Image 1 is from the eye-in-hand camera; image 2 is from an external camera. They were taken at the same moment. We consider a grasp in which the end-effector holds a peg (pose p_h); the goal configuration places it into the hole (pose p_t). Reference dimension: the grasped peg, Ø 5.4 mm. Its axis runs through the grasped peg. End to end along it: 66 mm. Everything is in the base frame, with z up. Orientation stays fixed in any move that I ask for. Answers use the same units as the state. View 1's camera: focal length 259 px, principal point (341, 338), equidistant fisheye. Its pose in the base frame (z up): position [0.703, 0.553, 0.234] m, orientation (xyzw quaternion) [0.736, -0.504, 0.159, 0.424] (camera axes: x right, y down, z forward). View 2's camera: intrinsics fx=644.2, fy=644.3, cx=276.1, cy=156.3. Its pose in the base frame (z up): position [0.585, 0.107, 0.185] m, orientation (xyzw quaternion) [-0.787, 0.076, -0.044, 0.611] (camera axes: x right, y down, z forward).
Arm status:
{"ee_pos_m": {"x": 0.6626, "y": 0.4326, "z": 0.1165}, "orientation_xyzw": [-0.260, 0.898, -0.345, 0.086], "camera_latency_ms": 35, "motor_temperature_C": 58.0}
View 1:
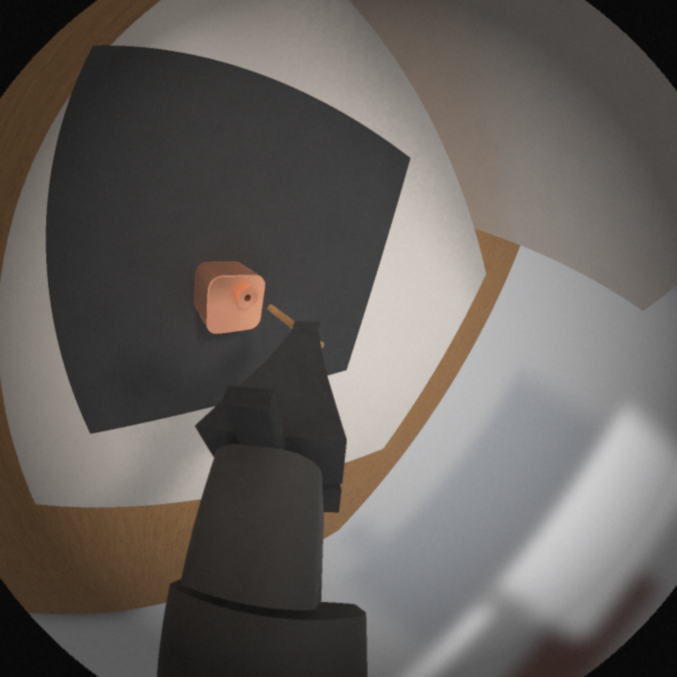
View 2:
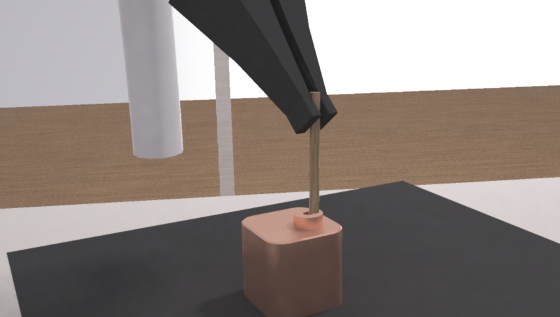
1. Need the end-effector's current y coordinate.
0.4326 m
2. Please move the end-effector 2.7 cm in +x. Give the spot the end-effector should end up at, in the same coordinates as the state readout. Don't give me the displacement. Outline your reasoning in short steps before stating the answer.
Now at {"x": 0.6626, "y": 0.4326, "z": 0.1165}
Move by {"x": 0.0270, "y": 0.0000, "z": 0.0000}
x: 0.6626 + 0.0270 = 0.6896
y: 0.4326 + 0.0000 = 0.4326
z: 0.1165 + 0.0000 = 0.1165
So: {"x": 0.6896, "y": 0.4326, "z": 0.1165}
